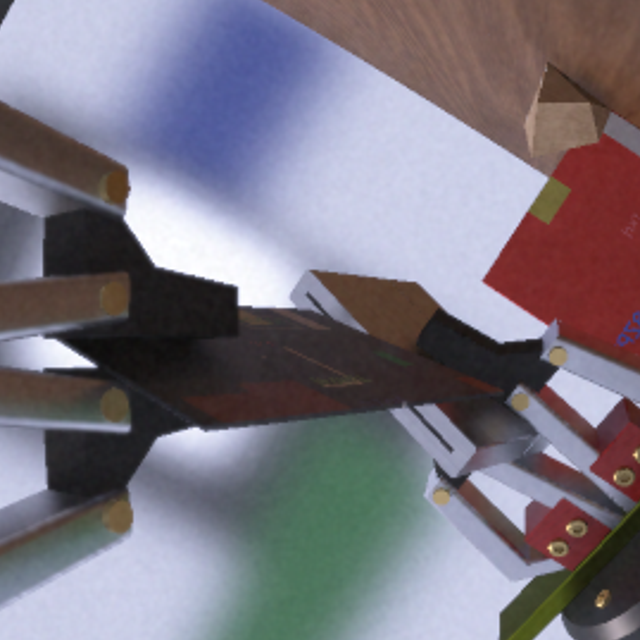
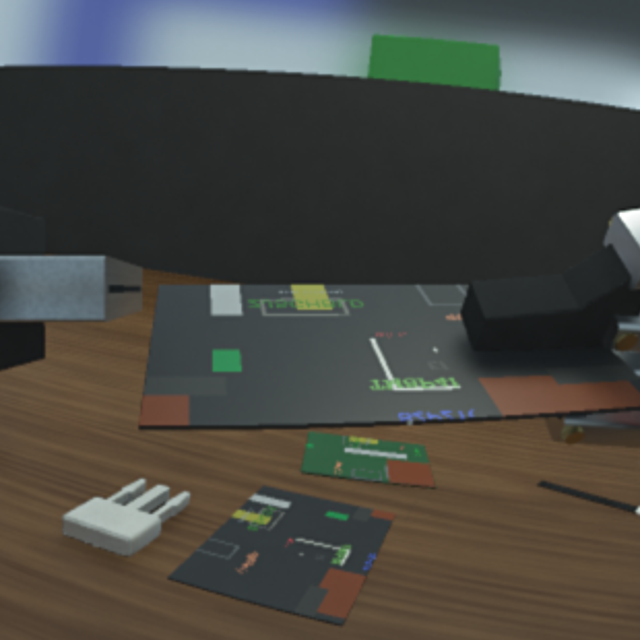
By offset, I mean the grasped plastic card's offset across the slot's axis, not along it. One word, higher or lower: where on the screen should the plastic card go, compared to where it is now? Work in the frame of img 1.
lower
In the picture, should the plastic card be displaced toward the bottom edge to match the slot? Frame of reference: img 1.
Yes
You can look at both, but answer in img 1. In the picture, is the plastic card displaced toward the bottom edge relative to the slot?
No
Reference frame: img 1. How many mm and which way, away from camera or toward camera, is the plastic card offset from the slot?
9.7 mm toward the camera.
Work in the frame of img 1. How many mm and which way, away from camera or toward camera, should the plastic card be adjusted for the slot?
9.7 mm away from the camera.
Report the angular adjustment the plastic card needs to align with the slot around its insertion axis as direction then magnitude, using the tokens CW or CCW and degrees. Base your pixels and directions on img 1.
CW 22.1
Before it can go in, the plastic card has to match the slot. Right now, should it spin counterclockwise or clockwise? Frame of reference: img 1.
clockwise
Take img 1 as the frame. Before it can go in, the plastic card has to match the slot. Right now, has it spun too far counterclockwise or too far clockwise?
counterclockwise
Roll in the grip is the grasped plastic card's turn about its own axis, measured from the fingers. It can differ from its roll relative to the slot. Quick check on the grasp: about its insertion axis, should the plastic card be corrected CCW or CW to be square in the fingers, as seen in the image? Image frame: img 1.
CCW
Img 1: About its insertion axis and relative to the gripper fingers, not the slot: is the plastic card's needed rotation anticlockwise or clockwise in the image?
anticlockwise
